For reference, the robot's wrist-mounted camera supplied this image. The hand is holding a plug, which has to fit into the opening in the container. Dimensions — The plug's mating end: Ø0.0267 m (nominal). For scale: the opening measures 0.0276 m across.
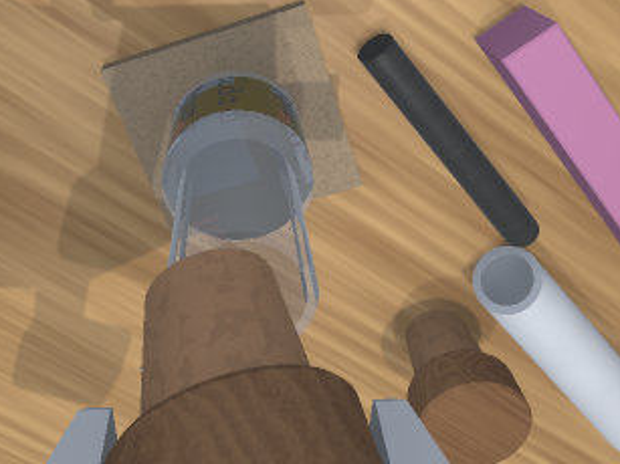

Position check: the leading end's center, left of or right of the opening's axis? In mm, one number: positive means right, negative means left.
-6.0
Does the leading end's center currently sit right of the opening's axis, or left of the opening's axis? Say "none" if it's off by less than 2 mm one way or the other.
left
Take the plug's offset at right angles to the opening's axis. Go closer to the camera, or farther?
Farther.
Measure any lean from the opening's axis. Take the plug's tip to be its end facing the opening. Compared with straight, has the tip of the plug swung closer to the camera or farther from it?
closer
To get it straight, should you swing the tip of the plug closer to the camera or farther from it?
farther
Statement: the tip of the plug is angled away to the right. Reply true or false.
false
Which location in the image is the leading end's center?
[210, 291]
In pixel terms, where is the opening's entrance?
[241, 297]
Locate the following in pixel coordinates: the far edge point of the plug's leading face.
[208, 328]
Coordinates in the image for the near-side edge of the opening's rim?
[242, 241]
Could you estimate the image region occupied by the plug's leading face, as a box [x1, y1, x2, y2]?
[144, 248, 272, 330]
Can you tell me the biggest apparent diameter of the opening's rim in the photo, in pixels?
132
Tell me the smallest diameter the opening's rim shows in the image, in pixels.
107
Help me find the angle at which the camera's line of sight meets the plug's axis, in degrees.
59.4
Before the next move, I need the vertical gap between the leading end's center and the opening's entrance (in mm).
11.2
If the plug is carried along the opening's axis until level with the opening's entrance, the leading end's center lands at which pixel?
[212, 244]
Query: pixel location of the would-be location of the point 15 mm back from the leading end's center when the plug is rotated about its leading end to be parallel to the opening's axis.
[207, 374]
